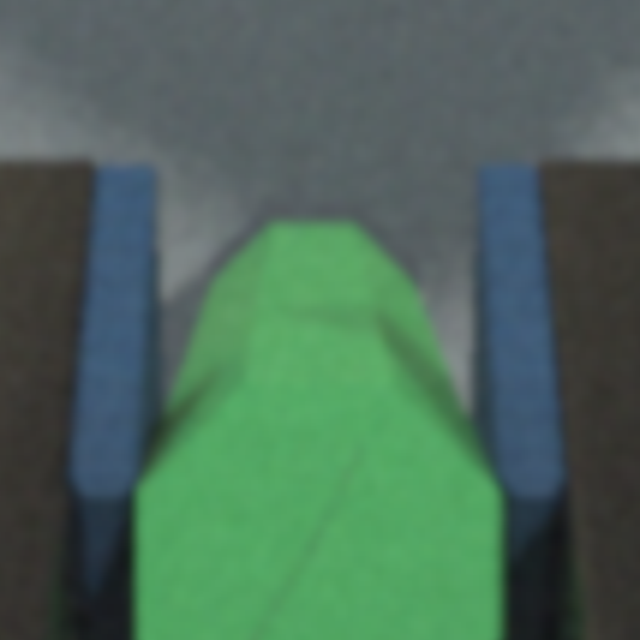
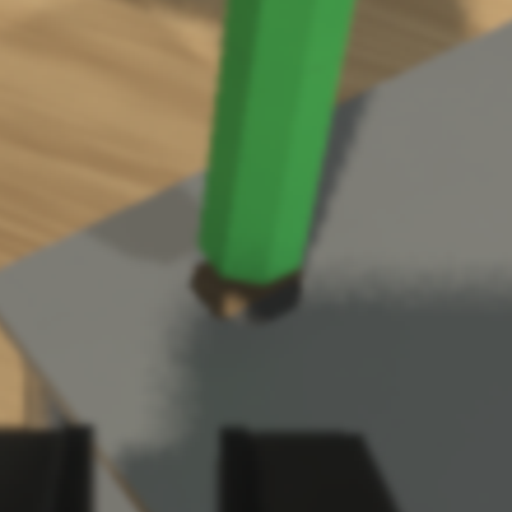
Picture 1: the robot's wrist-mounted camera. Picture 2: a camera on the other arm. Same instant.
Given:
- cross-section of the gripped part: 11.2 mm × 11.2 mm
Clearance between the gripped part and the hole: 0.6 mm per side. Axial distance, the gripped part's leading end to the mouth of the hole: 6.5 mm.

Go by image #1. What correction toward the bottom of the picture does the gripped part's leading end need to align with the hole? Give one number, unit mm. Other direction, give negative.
-0.2

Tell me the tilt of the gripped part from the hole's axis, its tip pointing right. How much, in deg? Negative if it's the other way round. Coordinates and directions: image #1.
0

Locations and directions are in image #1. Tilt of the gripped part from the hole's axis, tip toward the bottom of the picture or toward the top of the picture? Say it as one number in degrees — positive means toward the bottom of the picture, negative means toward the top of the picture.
0
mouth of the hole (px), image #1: (312, 311)
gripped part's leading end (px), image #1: (312, 324)
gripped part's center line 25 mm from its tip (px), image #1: (313, 370)
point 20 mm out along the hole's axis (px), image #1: (312, 343)
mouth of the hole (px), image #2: (246, 278)
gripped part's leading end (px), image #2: (251, 240)
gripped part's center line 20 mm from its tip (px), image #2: (272, 111)
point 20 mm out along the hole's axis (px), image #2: (267, 157)
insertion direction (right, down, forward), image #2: [-0.03, 0.60, 0.80]
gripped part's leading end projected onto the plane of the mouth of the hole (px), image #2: (245, 277)
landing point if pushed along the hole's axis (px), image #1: (313, 314)
